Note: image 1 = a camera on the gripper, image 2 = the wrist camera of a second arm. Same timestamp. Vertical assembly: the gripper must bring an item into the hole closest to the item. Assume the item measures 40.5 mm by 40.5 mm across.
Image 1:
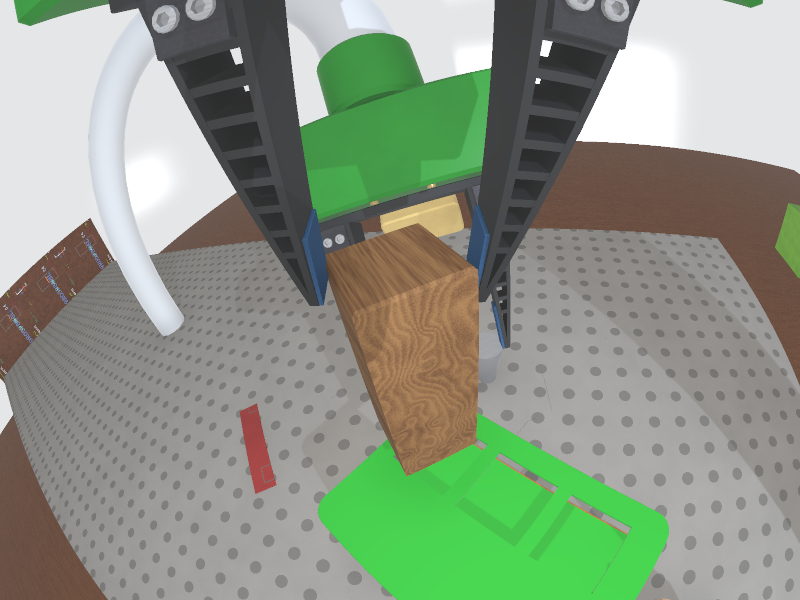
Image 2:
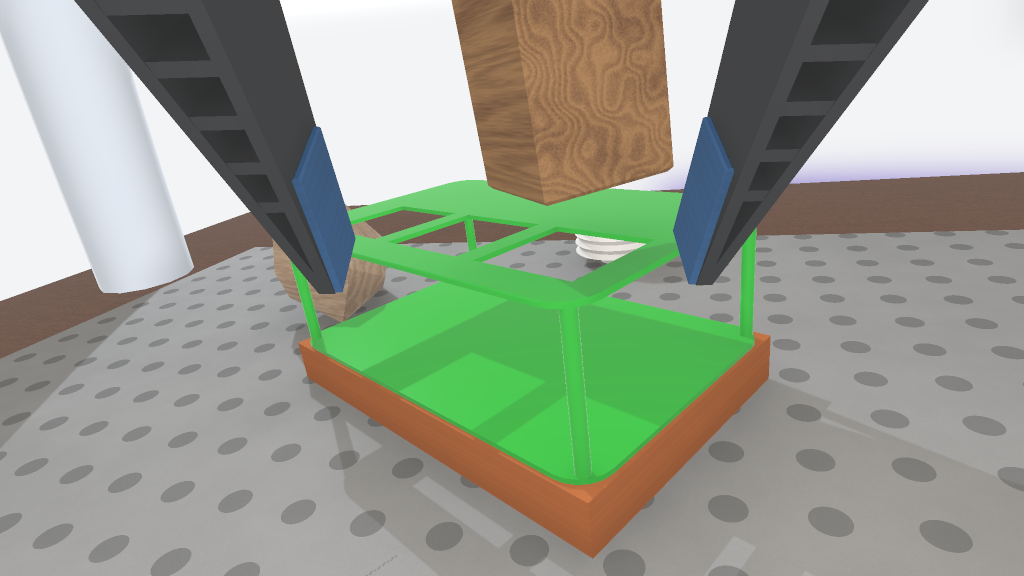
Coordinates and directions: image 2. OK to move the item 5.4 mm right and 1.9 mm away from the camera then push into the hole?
No. That move goes the wrong way. Swing the item's rear end 3.4° right, pivoting on its leading end. Roll it 21.4° counterclockwise, as seen from its rear end. Shift the item 5.4 mm left and 1.9 mm away from the camera. Then slide it straight in.
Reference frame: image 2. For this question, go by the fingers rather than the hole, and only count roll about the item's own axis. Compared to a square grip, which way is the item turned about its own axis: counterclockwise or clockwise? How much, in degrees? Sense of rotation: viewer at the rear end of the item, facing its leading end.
counterclockwise, 22.4°
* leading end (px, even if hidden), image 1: x=425, y=432
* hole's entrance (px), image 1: x=439, y=451
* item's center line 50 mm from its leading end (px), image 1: x=414, y=376
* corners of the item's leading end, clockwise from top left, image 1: x=381, y=421, x=439, y=394, x=472, y=442, x=408, y=474
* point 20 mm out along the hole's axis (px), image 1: x=435, y=436
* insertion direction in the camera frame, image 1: [0.22, 0.76, 0.61]
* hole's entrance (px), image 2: x=563, y=250
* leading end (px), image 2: x=575, y=180
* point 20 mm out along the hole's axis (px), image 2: x=557, y=187
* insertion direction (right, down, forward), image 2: [0.12, 0.93, 0.35]
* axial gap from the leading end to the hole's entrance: 21.8 mm
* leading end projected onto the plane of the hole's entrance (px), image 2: x=580, y=250
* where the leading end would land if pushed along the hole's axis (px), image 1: x=430, y=449
